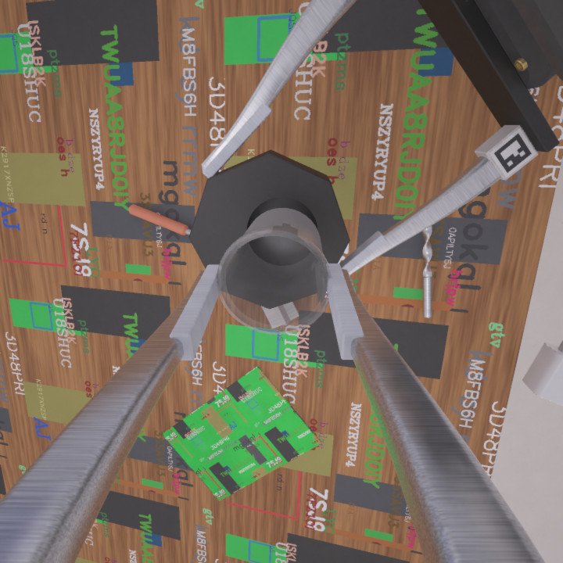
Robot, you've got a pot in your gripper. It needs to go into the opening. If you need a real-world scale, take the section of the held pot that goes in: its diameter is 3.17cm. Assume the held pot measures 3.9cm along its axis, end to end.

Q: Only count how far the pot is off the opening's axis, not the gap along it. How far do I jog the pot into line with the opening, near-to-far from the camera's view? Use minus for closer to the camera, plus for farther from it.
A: +2.1 mm
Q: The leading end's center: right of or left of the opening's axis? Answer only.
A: right
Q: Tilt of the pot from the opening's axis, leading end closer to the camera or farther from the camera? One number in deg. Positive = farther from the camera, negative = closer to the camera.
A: 0
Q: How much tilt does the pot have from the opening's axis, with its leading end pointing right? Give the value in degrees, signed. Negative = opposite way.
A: +3
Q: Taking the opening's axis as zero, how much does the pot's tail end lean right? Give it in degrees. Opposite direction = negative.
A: -3
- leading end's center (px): (283, 245)
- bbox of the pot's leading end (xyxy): [246, 208, 320, 278]
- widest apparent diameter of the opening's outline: 71 px
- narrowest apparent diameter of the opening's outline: 68 px
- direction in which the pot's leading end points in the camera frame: [0.08, -0.43, 0.90]
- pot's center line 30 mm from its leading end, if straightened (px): (280, 274)
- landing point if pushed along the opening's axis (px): (284, 228)
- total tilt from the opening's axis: 3 deg
